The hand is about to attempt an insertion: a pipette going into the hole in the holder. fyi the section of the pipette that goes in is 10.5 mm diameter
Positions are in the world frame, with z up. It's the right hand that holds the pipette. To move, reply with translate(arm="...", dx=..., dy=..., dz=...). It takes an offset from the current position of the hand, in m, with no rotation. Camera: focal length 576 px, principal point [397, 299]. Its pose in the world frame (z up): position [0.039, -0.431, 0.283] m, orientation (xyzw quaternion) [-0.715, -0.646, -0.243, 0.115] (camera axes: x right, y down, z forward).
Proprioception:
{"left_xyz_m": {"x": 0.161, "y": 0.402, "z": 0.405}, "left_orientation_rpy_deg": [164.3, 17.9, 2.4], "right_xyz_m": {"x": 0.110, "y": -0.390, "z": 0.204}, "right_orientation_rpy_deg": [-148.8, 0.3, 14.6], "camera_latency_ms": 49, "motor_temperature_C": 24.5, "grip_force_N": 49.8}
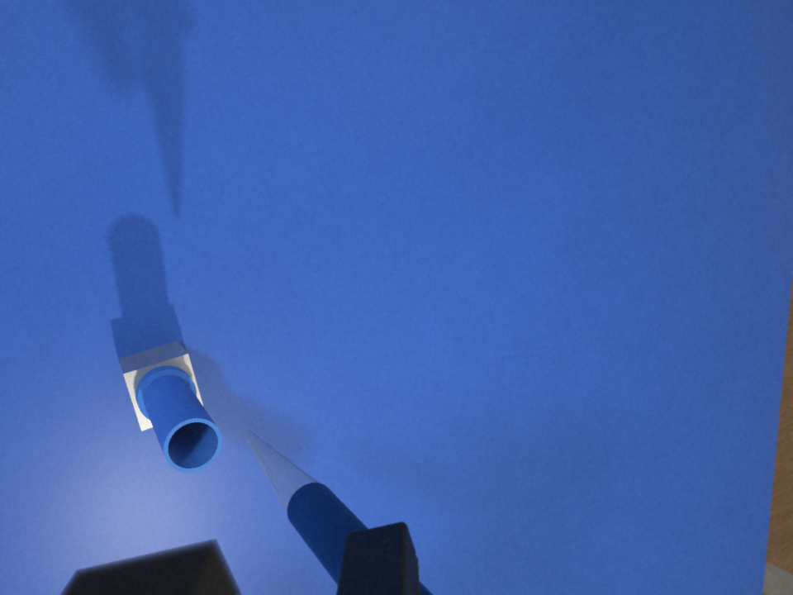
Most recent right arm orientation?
[-148.8, 0.3, 14.6]
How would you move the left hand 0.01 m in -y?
translate(arm="left", dx=0.000, dy=-0.010, dz=0.000)
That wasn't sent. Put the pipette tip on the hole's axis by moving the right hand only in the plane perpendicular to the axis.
translate(arm="right", dx=0.002, dy=-0.015, dz=0.000)
